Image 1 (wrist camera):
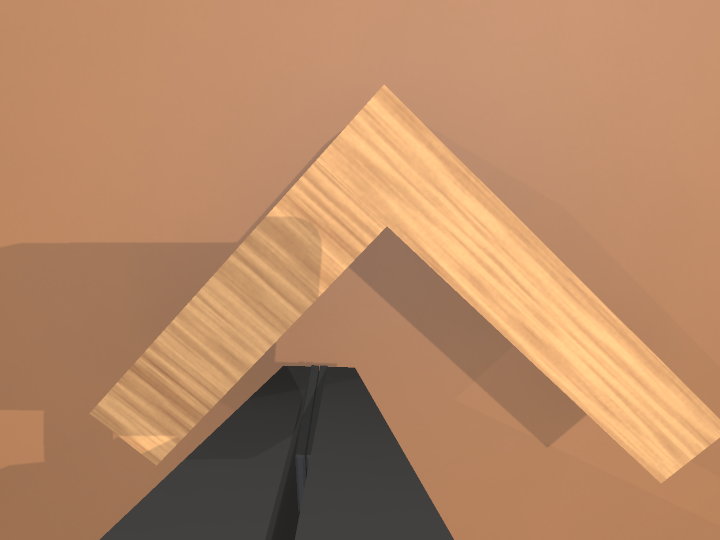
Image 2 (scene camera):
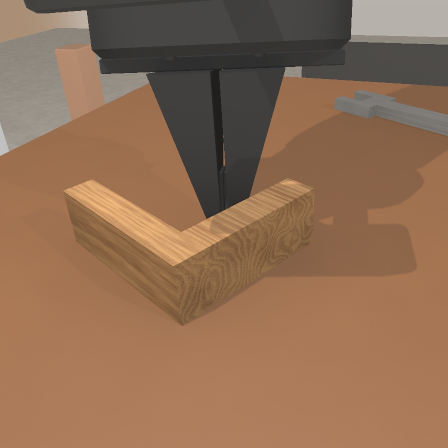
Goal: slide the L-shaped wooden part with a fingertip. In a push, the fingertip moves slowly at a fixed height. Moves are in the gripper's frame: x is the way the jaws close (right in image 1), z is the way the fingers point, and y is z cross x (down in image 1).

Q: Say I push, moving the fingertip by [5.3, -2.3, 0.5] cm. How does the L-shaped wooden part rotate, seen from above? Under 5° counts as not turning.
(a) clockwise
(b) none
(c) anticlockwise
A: c
